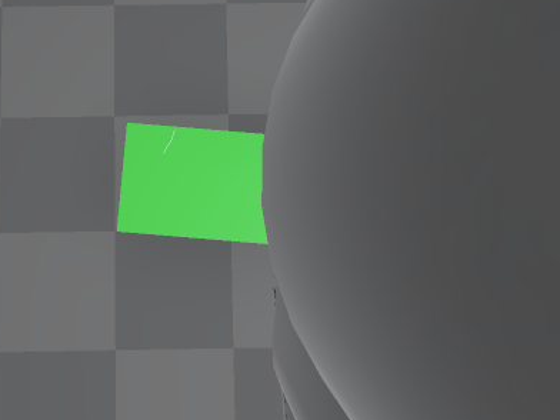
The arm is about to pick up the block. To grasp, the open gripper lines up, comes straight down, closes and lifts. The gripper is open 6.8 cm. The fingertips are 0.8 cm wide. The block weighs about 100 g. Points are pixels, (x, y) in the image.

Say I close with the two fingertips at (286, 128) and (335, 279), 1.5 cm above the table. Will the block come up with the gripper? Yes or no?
No
